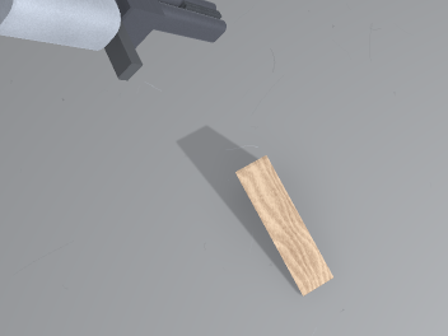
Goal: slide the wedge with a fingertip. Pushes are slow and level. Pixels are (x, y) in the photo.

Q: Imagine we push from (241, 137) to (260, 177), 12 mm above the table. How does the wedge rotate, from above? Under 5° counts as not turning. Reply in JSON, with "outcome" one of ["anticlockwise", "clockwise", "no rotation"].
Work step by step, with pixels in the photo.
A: In the photo, it goes mostly down.
The center of mass is at (276, 210).
The push's line passes through the center of mass.
Pushing down, through the center of mass, slides it with almost no turn.
Answer: {"outcome": "no rotation"}
